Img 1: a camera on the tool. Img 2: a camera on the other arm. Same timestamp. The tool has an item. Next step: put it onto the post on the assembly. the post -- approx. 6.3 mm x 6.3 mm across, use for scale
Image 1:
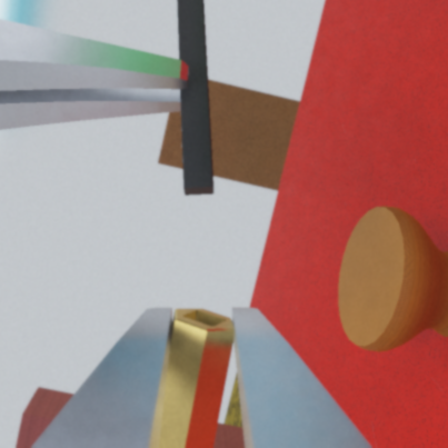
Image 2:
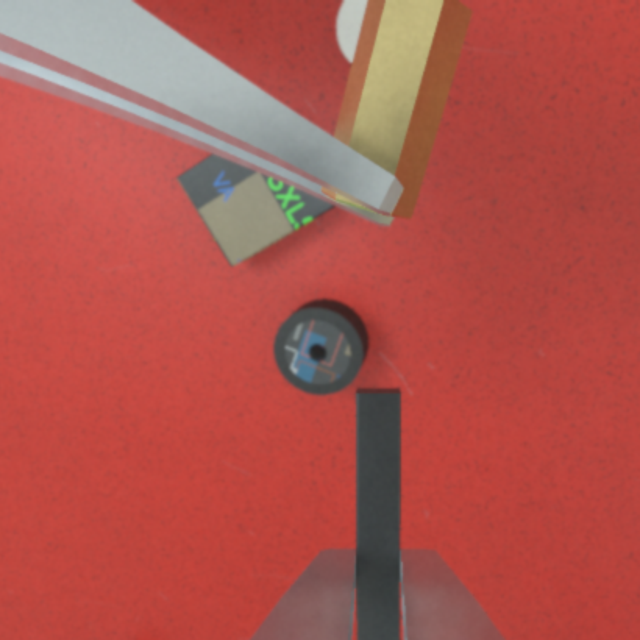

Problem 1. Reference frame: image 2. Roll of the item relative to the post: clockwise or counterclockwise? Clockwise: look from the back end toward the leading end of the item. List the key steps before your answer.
Across its leading end, its midline runs from (327, 196) to (401, 215)
Matched to the post, that would run from (325, 194) to (405, 217)
So it's rolled about 24° counterclockwise
Final answer: Counterclockwise

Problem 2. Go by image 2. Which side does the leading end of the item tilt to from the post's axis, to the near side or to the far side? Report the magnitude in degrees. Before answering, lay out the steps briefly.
If it were straight, the item would be seen about 99° from end-on
It's seen about 85° from end-on
Its back end leans 99 - 85 = 14° to the near side, so its leading end points to the far side
Final answer: 14 degrees to the far side

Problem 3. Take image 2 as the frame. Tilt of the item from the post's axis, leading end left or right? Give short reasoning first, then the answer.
Leading end at (365, 206)
20 mm back along its center line: (406, 53)
If it were straight, that would be at (365, 56)
The difference has a component of 40.8 px right
At about 7.51 px/mm, that's 40.8 / 7.51 = 5.4 mm
Its back end leans asin(5.4 / 20) = 16° that way, so its leading end points left
Final answer: Left

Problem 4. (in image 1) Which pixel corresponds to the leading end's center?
(204, 318)

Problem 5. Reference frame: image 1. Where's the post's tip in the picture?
(199, 191)

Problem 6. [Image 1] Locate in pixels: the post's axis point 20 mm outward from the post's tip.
(203, 287)

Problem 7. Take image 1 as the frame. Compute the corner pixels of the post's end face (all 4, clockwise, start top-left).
(183, 188), (214, 186), (213, 194), (184, 195)

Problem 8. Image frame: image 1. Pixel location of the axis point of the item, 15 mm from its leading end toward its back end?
(190, 393)

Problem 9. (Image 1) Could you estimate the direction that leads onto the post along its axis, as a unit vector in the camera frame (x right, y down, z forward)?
[-0.04, -0.96, 0.28]

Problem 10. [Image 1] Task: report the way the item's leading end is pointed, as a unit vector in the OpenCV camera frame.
[0.19, -0.98, -0.01]

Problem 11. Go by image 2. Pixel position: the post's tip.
(378, 390)

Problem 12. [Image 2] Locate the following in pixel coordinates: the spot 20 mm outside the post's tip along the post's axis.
(378, 248)

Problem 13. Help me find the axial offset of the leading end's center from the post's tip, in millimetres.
25.9

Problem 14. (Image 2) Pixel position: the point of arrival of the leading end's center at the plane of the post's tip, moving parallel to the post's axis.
(366, 390)

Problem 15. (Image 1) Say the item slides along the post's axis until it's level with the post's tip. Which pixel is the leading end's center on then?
(198, 189)
